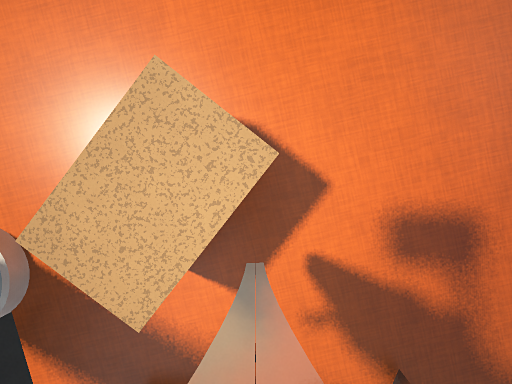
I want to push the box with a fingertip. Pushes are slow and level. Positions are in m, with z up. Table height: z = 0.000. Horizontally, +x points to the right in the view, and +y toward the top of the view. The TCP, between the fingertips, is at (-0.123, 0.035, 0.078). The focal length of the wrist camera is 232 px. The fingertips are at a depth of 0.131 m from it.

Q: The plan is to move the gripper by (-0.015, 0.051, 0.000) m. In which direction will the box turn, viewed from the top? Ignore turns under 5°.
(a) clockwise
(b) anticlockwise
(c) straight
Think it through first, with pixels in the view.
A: The push goes from (255, 273) to (228, 183).
In the view, it goes mostly up.
The center of mass is at (175, 193). Projected to the push's height, it's at (154, 196).
The push's line passes right of the center of mass.
Pushing up, right of the center of mass, turns it counterclockwise.
Answer: b
